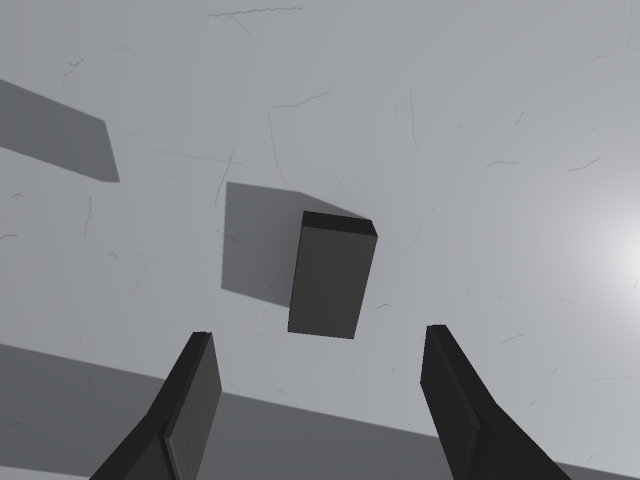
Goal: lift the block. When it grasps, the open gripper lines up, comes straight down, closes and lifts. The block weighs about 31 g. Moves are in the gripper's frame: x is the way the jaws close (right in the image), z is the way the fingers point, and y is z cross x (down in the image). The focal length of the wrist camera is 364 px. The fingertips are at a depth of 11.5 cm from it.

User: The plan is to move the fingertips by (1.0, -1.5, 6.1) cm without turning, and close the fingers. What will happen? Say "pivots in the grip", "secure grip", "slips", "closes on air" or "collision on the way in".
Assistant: secure grip

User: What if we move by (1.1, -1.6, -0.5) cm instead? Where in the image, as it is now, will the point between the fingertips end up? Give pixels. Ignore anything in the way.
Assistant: (356, 323)

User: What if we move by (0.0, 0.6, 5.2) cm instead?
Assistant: (318, 286)

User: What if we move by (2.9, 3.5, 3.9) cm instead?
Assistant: (385, 356)
